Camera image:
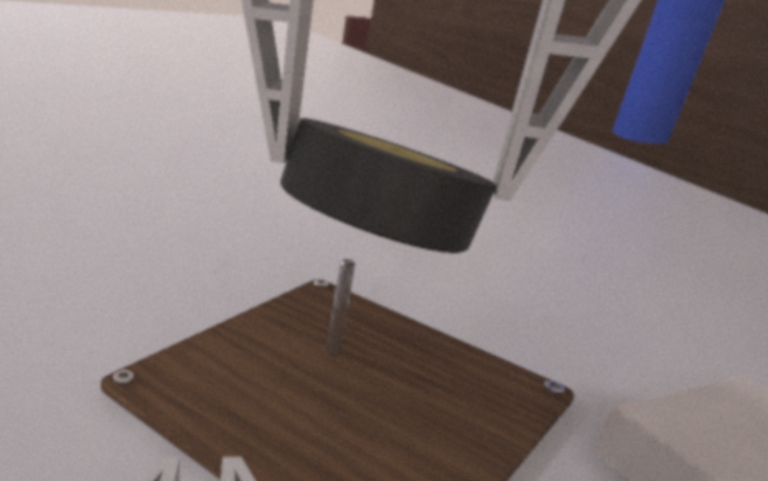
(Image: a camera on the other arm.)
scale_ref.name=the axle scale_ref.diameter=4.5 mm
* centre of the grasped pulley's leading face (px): (372, 214)
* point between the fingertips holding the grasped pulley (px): (388, 172)
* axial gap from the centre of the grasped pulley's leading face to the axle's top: 14 mm
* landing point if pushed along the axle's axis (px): (363, 262)
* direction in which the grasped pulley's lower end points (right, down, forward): [-0.30, 0.89, 0.34]
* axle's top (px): (348, 261)

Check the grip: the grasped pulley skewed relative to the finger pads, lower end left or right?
left

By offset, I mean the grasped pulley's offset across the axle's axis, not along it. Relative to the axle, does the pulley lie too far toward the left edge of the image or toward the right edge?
It lies too far toward the right edge.

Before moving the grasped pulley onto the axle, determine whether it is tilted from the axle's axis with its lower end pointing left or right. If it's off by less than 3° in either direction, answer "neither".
left

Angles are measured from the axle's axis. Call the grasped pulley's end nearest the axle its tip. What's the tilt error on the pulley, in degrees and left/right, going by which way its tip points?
11° left

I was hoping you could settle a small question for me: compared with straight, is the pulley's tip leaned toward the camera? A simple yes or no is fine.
Yes

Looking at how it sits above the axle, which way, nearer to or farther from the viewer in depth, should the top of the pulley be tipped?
Toward the viewer
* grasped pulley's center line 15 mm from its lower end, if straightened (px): (381, 161)
